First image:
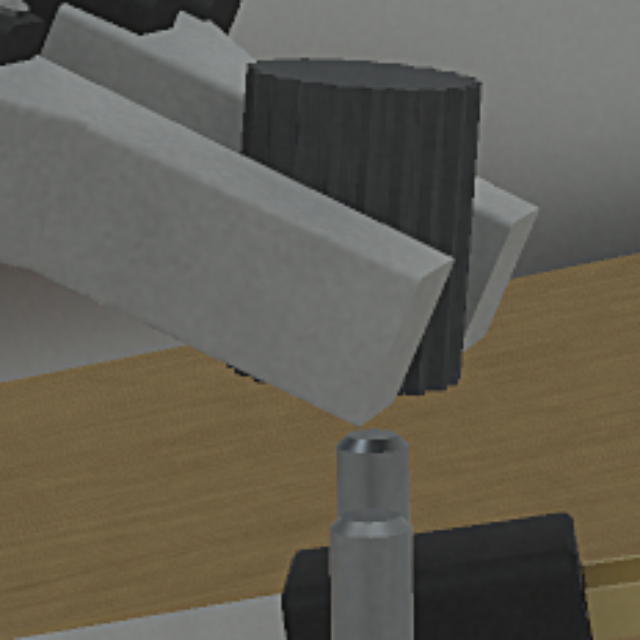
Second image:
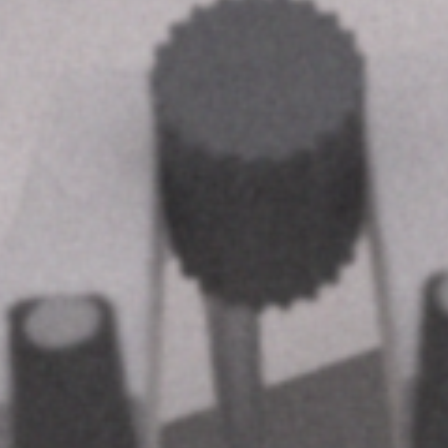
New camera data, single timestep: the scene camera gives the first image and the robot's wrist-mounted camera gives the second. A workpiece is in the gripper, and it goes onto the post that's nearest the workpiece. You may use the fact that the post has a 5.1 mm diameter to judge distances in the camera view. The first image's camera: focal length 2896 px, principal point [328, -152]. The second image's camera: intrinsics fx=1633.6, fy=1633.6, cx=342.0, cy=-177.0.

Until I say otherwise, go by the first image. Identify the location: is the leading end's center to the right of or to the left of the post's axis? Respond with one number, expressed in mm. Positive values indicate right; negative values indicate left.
-1.9
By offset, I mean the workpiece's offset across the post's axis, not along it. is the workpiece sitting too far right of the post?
no
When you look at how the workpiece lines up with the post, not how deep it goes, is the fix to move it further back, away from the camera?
Yes
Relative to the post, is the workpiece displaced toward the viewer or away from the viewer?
Toward the viewer
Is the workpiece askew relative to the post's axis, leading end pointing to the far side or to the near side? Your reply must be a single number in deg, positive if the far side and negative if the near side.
+2
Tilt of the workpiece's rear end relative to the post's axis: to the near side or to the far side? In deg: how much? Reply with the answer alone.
near side, 2°
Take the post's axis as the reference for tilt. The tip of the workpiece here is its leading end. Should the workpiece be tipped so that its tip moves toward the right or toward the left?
Its tip should move toward the right.
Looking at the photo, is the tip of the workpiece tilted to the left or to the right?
To the left.
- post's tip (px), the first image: [371, 434]
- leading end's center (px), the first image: [342, 369]
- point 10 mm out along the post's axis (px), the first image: [369, 292]
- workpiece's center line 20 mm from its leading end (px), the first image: [363, 83]
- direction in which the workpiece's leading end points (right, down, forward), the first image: [-0.07, 1.00, 0.04]
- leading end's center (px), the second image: [265, 226]
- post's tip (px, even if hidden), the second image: [226, 247]
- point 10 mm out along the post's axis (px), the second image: [220, 189]
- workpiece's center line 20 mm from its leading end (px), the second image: [258, 76]
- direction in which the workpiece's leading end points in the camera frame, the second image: [0.00, 0.73, 0.69]
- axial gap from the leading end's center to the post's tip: 5.2 mm
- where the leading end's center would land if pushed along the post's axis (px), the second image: [266, 255]
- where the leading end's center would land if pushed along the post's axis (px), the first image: [344, 444]
